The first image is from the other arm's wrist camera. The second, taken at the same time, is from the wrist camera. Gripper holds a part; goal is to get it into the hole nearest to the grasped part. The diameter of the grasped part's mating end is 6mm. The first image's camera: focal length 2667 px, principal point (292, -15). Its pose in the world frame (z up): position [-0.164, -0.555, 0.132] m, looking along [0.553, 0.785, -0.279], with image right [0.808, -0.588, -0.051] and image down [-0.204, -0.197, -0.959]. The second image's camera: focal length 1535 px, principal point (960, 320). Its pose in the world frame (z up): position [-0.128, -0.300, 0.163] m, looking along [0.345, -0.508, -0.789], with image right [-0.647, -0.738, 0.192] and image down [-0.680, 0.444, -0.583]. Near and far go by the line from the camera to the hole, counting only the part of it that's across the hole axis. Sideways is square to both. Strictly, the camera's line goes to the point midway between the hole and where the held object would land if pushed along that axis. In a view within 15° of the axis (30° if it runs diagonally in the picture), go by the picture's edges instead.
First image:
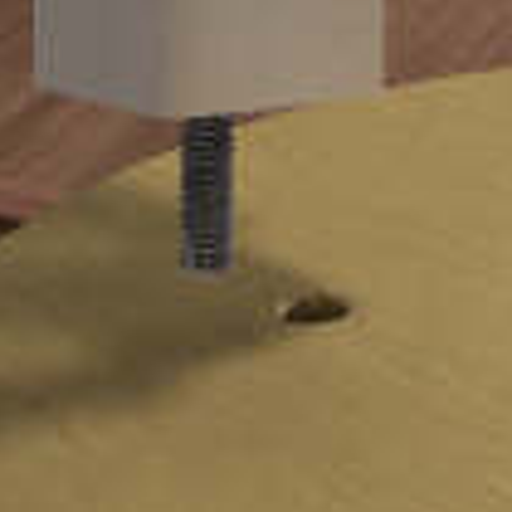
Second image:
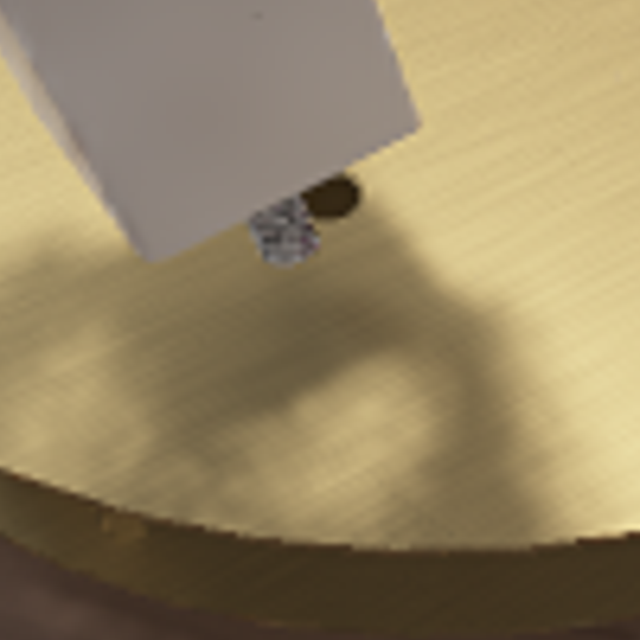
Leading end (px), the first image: (207, 270)
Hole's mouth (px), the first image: (314, 308)
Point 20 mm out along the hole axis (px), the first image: (305, 130)
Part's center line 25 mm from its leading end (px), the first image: (206, 36)
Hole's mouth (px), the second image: (327, 193)
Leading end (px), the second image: (290, 247)
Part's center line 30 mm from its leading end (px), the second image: (186, 28)
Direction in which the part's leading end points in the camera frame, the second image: [-0.03, 0.62, 0.78]
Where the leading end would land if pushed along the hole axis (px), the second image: (296, 272)
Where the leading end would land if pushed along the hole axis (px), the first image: (209, 307)
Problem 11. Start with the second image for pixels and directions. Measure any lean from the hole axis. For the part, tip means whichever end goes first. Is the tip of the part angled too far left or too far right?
Too far right
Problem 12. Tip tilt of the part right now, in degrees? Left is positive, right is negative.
-8°
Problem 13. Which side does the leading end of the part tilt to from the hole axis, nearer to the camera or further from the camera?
Nearer
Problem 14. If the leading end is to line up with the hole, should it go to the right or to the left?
Right
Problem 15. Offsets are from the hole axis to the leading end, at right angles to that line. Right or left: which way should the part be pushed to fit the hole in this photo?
It should be pushed to the right.
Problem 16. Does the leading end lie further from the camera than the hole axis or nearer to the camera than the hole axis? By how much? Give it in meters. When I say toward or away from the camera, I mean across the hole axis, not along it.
Nearer, 0.0102 m
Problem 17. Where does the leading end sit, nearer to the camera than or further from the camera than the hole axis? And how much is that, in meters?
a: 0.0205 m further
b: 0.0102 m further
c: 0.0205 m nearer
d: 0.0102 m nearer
d
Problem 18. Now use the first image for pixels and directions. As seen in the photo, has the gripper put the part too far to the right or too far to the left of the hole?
It has put it too far to the left.
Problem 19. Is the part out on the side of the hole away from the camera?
Yes
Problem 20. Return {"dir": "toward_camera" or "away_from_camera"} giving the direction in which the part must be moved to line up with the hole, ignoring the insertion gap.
{"dir": "toward_camera"}
